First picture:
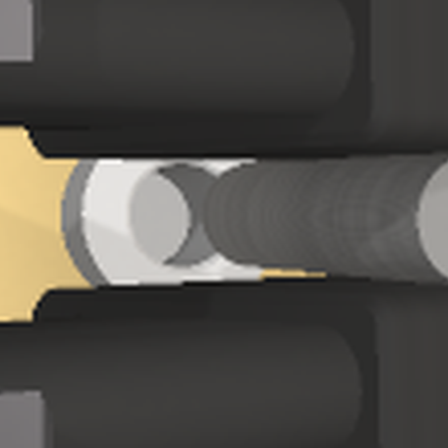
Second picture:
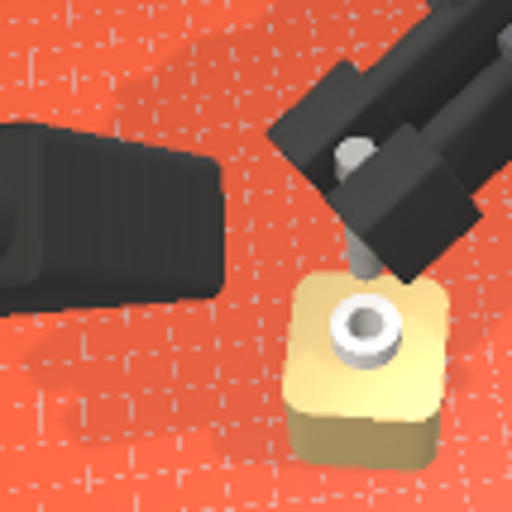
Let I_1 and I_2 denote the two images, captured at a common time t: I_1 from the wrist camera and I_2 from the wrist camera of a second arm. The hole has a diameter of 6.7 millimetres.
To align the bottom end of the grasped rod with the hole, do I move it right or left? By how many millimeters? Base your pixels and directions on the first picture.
1 mm right
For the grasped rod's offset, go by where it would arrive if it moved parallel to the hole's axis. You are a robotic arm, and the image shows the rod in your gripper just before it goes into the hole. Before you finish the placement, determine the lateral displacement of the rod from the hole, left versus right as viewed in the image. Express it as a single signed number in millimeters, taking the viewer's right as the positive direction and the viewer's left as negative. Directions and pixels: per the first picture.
-1 mm
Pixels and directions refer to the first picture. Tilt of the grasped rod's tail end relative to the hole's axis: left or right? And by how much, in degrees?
1 degree right
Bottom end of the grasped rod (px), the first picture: [253, 214]
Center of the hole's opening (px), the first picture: [183, 214]
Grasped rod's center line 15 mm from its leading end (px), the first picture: [348, 216]
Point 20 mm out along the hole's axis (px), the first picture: [279, 205]
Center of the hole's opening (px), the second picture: [365, 323]
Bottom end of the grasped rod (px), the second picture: [366, 266]
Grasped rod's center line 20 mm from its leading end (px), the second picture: [359, 197]
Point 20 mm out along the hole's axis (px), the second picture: [363, 264]
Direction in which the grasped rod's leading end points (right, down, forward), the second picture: [0.08, 0.43, 0.90]
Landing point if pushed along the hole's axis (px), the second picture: [368, 319]
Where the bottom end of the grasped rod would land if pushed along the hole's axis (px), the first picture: [170, 221]
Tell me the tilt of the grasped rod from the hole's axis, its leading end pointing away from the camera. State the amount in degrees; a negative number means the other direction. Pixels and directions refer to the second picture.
-1
